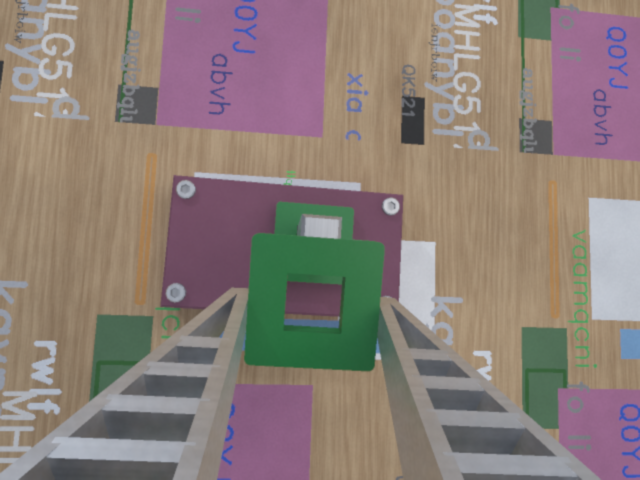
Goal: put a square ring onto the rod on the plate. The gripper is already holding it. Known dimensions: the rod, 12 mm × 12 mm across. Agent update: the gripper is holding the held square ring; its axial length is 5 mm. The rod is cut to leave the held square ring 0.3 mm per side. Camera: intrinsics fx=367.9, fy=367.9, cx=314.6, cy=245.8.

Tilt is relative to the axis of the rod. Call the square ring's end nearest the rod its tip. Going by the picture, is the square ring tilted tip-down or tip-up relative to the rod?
tip-up
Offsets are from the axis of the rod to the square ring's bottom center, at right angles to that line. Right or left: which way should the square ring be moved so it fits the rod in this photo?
right
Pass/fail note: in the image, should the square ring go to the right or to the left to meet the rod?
To the right
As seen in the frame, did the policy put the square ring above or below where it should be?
Below
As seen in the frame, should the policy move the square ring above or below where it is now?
Above
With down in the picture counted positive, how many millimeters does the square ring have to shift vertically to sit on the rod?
-17 mm
